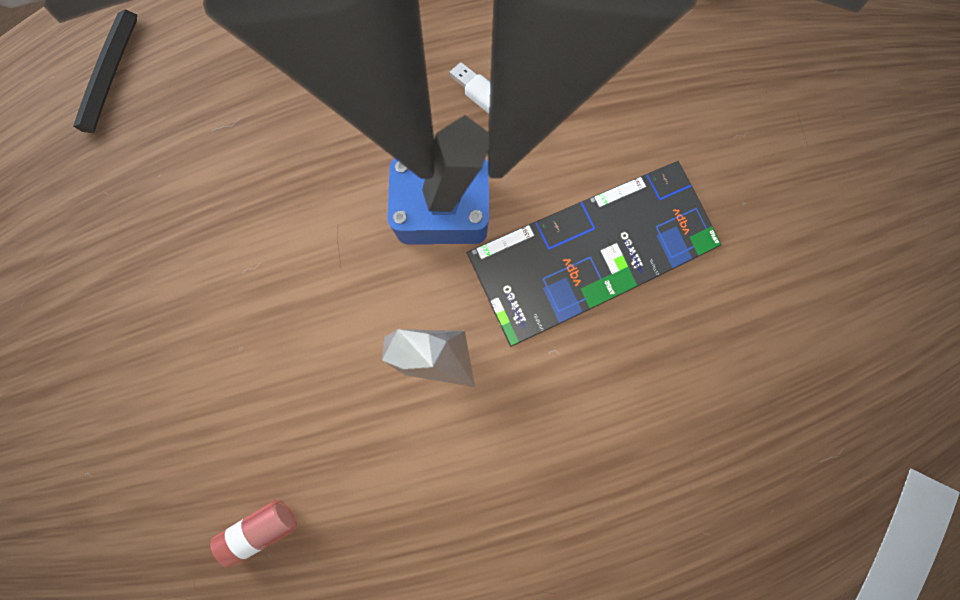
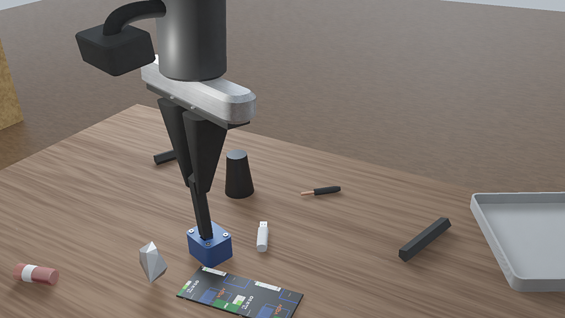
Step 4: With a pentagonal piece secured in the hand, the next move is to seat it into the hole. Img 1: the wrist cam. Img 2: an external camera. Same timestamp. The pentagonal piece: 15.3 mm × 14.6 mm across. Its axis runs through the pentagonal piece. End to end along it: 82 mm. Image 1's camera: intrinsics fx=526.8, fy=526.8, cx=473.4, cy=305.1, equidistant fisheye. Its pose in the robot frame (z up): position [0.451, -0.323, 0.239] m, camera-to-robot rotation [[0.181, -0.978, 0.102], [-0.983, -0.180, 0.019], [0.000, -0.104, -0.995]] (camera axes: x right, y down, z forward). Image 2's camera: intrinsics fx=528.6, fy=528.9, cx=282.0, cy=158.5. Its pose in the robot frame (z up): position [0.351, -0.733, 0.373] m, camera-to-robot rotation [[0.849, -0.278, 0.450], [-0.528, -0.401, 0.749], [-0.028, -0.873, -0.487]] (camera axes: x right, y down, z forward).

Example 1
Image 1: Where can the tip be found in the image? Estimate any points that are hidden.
(440, 196)
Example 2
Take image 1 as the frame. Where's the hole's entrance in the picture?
(444, 199)
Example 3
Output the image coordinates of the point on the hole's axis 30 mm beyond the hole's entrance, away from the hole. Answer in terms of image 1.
(439, 175)
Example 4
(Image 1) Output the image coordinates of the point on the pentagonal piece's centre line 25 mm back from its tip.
(445, 184)
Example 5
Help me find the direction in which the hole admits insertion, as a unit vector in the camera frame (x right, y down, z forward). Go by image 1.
[0.00, 0.10, 0.99]
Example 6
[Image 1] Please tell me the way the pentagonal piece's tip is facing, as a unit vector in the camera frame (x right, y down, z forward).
[-0.14, -0.03, 0.99]
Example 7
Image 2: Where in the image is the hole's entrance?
(207, 236)
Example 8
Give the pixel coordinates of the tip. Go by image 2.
(206, 233)
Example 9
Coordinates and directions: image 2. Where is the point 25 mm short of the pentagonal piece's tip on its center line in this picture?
(203, 217)
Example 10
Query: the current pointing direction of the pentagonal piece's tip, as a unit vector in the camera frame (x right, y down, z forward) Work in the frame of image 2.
[0.03, 0.76, 0.65]
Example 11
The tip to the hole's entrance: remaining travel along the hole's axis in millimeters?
2.7 mm
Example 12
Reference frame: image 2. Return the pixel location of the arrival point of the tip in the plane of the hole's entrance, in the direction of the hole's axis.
(206, 235)
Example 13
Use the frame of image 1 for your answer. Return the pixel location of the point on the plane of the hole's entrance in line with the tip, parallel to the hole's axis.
(440, 198)
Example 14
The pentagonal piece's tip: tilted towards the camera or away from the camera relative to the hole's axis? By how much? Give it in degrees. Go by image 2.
away, 11°
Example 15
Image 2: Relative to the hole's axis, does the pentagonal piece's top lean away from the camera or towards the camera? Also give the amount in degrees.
towards, 11°
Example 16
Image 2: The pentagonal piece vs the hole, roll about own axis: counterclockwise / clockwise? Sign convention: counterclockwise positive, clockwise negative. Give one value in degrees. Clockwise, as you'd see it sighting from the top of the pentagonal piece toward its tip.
0
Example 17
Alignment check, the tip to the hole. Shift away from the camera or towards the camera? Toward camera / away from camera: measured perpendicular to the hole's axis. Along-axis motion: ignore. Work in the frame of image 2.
towards
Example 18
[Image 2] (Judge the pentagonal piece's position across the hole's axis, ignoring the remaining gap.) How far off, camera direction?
1.5 mm too far from the camera.
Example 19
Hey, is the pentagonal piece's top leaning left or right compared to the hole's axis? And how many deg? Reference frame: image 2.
left, 2°
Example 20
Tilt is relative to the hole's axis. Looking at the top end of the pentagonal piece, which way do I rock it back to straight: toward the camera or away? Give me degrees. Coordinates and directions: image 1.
Away from the camera, 9°
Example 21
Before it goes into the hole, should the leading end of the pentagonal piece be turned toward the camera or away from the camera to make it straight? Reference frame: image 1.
toward
